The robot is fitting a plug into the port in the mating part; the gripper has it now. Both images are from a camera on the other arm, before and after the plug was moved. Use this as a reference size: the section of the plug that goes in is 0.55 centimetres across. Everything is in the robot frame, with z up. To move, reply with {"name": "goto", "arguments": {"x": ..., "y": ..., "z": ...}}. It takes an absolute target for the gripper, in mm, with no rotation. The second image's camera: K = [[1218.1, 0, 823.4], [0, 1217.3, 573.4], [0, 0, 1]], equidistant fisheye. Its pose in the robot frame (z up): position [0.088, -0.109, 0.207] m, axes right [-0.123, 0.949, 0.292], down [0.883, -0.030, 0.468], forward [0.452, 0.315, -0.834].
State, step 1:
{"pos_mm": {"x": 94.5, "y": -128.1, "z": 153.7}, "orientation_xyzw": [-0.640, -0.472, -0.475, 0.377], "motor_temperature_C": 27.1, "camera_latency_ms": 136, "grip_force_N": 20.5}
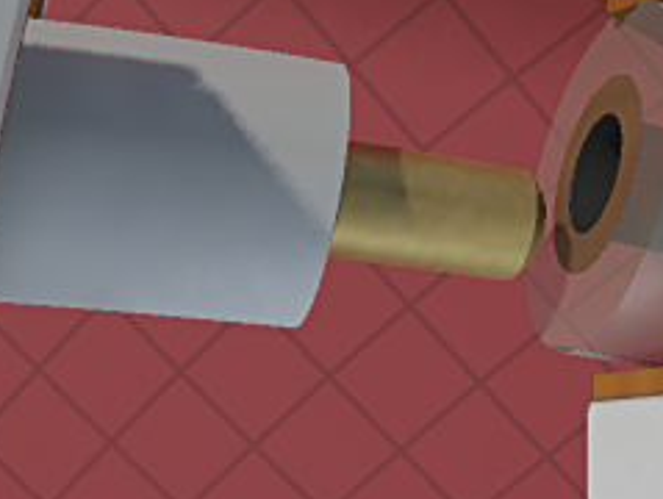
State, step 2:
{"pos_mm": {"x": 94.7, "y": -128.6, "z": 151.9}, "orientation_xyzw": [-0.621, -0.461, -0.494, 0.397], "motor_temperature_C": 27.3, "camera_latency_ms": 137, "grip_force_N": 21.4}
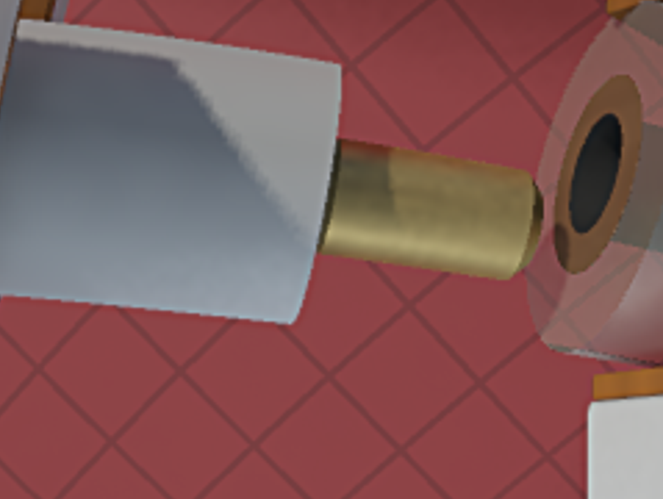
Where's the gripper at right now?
{"x": 94.7, "y": -128.6, "z": 151.9}

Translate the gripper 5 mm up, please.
{"name": "goto", "arguments": {"x": 94.7, "y": -128.6, "z": 156.9}}

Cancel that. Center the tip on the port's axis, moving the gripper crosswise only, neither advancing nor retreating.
{"name": "goto", "arguments": {"x": 91.4, "y": -127.7, "z": 152.2}}
